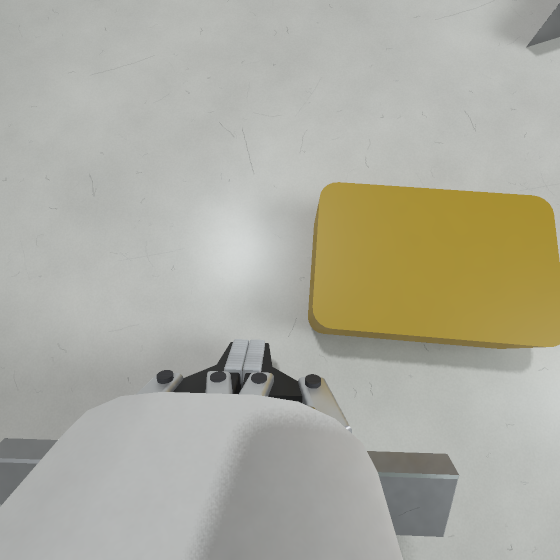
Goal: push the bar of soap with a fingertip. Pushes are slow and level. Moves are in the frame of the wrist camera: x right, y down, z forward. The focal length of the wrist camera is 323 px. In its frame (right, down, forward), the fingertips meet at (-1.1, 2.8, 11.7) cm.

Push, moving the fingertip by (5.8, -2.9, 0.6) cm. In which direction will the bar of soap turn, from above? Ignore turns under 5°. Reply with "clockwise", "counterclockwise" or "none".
none

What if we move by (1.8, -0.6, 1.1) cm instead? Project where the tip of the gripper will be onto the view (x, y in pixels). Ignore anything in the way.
(297, 336)

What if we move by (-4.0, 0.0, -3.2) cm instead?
(86, 386)
